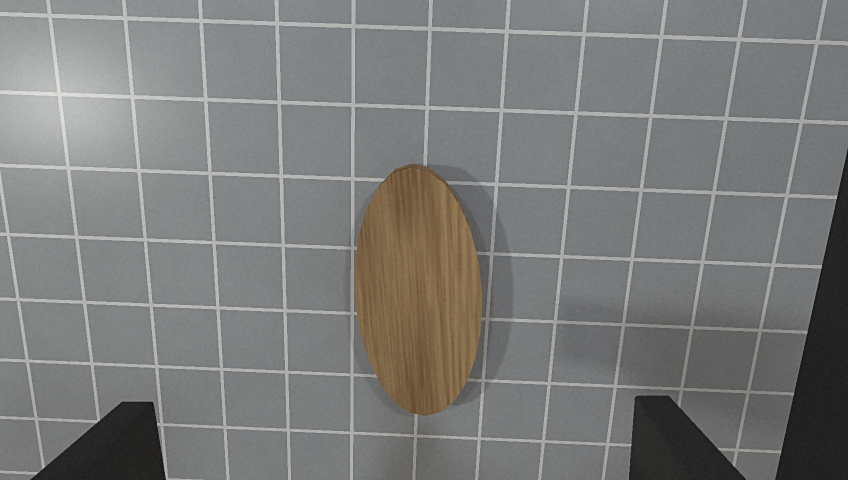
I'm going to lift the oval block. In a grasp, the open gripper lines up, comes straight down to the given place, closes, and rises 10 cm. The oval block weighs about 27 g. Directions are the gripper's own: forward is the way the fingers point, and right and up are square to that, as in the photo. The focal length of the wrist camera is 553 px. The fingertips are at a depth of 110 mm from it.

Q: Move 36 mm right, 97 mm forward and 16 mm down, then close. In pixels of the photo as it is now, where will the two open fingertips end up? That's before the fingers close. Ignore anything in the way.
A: [384, 326] and [636, 322]

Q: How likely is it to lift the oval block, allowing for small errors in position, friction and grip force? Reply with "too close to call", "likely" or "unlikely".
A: unlikely
